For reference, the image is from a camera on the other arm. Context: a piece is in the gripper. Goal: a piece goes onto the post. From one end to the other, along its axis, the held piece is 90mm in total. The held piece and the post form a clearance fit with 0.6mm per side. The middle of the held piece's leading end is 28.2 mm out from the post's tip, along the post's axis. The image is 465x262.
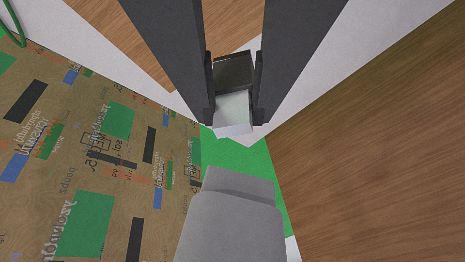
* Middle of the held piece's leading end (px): (236,185)
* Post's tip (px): (232,131)
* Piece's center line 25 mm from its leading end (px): (229,247)
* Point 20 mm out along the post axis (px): (231,166)
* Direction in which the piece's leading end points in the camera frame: [0.10, -0.60, 0.79]
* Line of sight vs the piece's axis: 52°
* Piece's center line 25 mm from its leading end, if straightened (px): (235,253)
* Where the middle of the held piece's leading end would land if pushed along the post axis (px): (236,133)
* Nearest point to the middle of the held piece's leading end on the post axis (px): (231,183)

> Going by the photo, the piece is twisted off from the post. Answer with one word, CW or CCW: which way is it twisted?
CW

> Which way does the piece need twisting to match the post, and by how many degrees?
Counterclockwise, 30°

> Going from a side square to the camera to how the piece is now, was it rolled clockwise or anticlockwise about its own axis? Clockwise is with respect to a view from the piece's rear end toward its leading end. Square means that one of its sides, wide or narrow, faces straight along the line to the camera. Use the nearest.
Clockwise

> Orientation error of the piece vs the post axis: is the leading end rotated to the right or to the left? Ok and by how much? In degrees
Right, 4°

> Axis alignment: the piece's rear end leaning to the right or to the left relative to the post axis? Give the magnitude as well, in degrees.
Left, 4°

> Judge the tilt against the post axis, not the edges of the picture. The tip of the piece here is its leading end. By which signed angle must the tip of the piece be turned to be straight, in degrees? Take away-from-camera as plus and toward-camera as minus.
-13°

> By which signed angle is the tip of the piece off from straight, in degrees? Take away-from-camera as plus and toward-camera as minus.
+13°
